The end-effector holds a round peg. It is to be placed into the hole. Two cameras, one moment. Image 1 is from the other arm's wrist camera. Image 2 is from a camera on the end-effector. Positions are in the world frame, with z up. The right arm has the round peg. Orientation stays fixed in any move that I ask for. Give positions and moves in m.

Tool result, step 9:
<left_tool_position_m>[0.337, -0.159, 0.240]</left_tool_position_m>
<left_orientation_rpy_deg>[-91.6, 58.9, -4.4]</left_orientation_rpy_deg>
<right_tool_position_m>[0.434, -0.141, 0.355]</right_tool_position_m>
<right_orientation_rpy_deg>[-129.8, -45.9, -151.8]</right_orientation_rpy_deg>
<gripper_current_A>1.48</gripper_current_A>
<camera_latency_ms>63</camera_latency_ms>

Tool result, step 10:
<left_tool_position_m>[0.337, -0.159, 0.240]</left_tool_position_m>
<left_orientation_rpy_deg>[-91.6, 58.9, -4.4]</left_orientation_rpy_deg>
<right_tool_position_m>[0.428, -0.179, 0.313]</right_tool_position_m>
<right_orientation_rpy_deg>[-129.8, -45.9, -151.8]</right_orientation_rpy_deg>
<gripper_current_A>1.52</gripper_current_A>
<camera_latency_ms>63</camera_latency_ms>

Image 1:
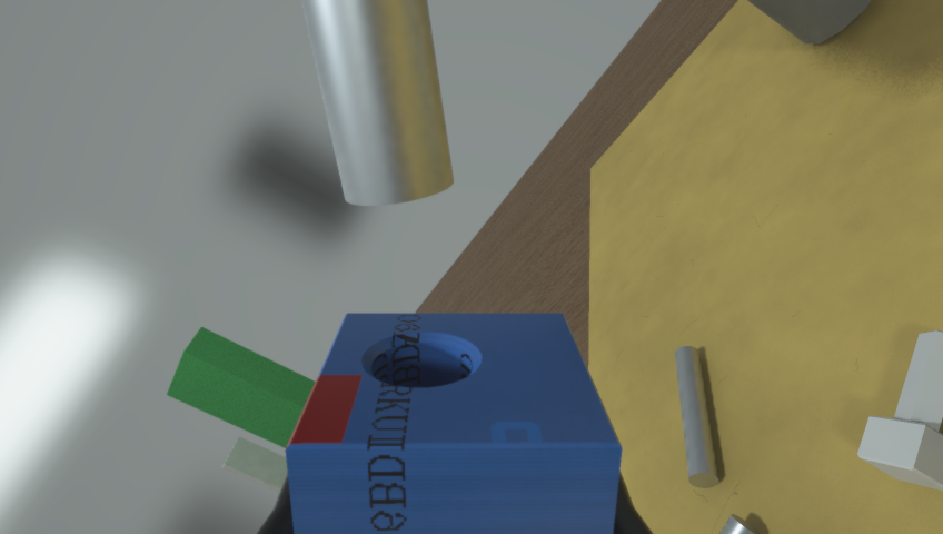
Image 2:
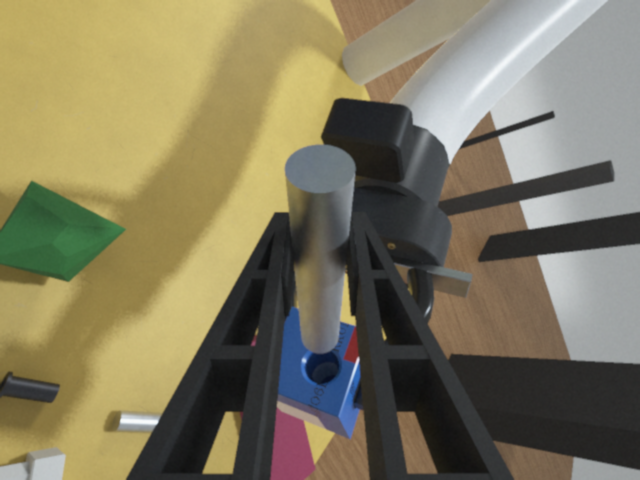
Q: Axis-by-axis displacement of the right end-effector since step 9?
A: [-0.006, -0.038, -0.042]

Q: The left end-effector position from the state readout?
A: [0.337, -0.159, 0.240]
